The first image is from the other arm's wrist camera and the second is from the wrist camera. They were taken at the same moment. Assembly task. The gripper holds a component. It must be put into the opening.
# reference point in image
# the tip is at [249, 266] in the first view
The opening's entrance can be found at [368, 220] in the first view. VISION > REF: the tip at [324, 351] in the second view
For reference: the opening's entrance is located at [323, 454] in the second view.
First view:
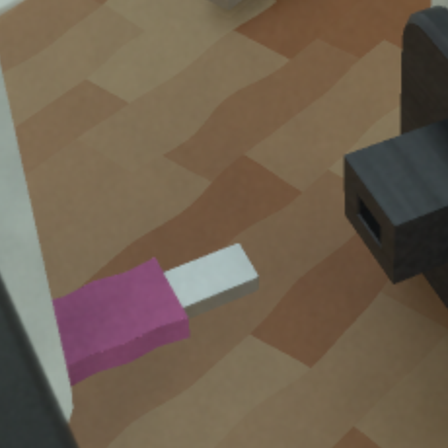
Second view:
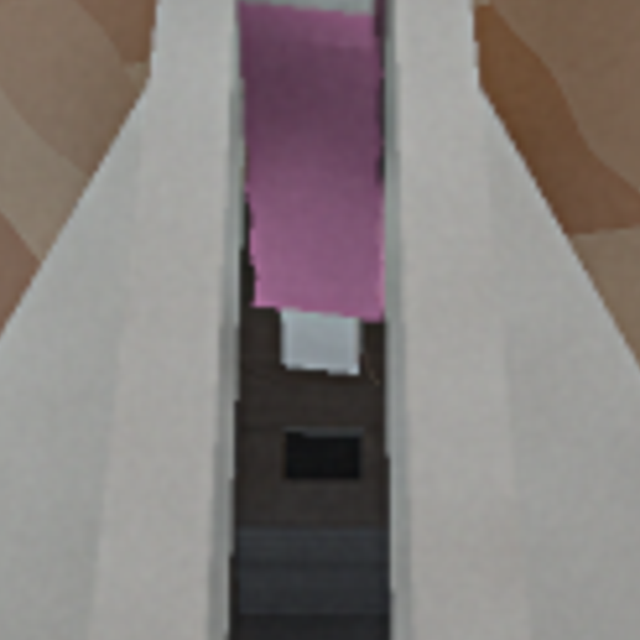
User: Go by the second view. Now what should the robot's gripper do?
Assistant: Turn the component 7 degrees anticlockwise, as seen from its back end. Then slide it straight in.
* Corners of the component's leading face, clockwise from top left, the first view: [238, 242], [259, 276], [259, 290], [239, 256]
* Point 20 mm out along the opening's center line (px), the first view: [167, 296]
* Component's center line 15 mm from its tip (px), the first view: [89, 330]
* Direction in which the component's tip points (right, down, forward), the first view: [0.84, -0.37, 0.40]
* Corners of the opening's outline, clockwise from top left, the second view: [285, 431], [362, 431], [362, 478], [285, 478]
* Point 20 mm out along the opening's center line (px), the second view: [326, 279]
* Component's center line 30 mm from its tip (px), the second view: [313, 35]
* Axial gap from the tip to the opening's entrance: 12 mm
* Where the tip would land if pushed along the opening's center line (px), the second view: [322, 454]
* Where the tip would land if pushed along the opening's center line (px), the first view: [368, 220]
